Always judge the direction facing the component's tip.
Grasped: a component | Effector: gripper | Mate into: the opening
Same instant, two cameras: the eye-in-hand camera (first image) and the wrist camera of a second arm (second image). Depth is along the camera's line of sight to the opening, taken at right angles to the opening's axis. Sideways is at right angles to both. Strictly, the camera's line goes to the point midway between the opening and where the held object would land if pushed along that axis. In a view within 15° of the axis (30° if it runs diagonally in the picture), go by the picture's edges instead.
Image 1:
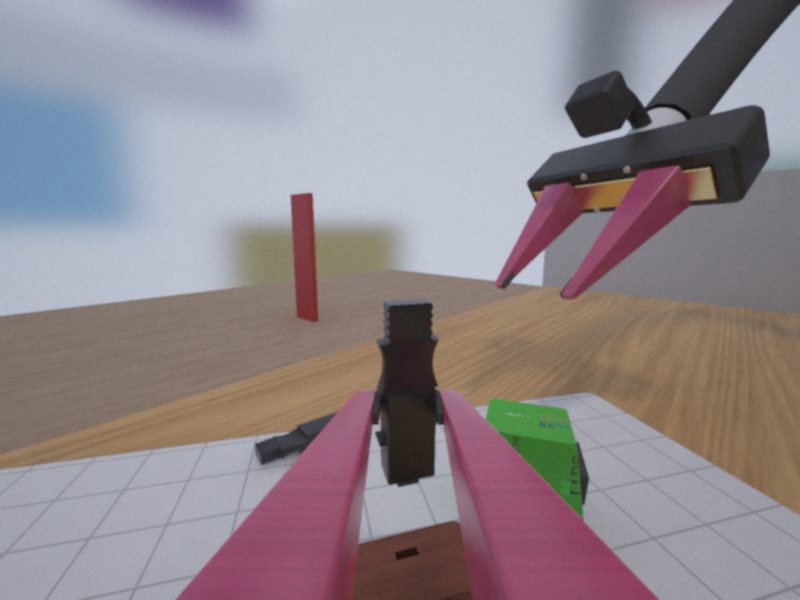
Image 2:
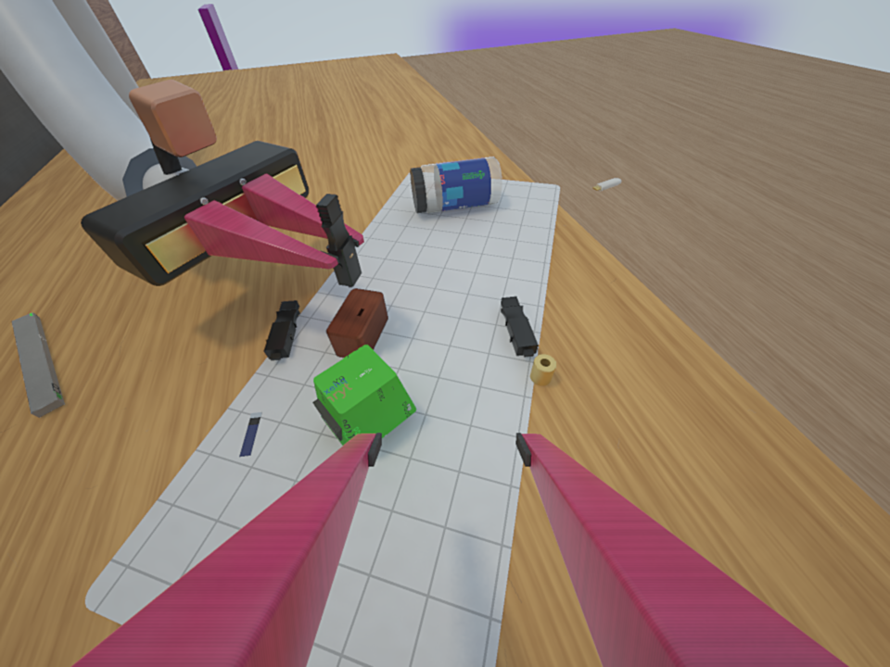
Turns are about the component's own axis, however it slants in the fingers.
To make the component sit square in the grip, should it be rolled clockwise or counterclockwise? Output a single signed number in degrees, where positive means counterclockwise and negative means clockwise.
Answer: 16

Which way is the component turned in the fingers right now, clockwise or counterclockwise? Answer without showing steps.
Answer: Clockwise

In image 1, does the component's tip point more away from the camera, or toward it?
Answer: Away
